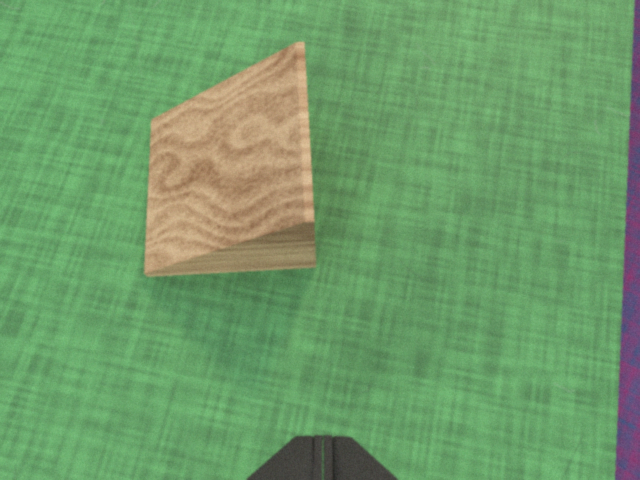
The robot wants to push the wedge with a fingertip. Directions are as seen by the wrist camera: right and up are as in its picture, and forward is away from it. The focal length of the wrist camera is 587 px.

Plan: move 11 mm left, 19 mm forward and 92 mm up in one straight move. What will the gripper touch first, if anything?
The wedge

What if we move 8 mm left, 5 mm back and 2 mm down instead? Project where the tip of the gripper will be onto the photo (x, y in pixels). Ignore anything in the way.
[286, 461]

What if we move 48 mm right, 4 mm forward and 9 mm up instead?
[528, 398]

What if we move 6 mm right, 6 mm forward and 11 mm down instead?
[346, 479]
